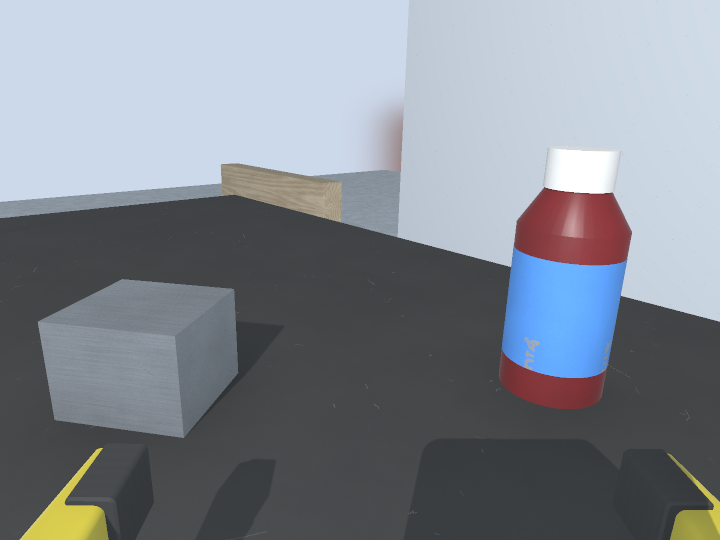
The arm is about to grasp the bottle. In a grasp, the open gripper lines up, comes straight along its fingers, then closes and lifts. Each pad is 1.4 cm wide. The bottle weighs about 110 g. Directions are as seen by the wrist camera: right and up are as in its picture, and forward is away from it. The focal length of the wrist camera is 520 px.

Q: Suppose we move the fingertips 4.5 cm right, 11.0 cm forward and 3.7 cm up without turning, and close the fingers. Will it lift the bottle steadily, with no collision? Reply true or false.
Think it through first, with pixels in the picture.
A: Open fingertips: (357, 289) and (596, 293)
Their height above the table: 4.6 cm
Way in: a finger hits the bottle at (616, 289).
Answer: false

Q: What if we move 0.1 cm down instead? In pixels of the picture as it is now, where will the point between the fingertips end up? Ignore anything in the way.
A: (387, 479)

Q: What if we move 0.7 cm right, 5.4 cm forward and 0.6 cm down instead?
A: (400, 429)

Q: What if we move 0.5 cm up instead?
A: (387, 456)

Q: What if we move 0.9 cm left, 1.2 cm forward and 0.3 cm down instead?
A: (350, 468)

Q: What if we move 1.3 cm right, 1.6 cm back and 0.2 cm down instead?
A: (460, 519)

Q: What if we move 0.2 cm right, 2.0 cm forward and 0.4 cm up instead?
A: (391, 432)

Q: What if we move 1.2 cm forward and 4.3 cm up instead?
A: (384, 283)

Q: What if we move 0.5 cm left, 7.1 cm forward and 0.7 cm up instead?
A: (363, 379)
